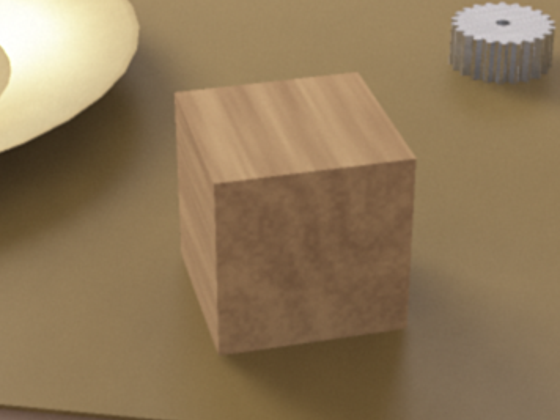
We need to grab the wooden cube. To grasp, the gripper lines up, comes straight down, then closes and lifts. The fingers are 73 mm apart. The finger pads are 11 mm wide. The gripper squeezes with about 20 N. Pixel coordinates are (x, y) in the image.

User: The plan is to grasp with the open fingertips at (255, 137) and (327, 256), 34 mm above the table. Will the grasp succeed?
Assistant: Yes
